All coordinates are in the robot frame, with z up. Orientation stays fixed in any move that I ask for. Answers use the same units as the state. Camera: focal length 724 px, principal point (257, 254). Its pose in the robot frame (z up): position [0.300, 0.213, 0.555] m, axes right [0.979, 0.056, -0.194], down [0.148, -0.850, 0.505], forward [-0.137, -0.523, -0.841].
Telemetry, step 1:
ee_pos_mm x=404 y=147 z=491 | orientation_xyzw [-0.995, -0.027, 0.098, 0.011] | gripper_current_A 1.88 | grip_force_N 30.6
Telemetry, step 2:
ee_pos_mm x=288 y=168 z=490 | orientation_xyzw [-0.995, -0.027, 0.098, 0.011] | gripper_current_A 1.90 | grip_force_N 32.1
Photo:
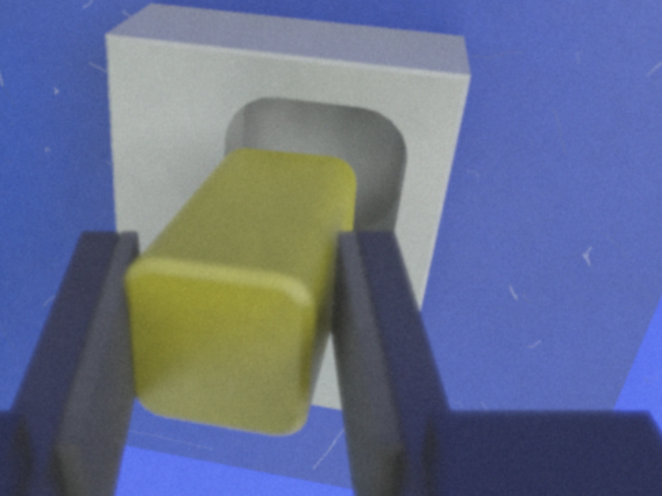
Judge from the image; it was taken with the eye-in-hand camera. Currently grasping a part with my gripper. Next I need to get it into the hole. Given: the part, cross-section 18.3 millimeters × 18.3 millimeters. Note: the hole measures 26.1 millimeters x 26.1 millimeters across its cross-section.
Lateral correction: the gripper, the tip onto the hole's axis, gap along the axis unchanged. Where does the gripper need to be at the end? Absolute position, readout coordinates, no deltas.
x=290 y=168 z=490

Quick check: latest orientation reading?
[-0.995, -0.027, 0.098, 0.011]
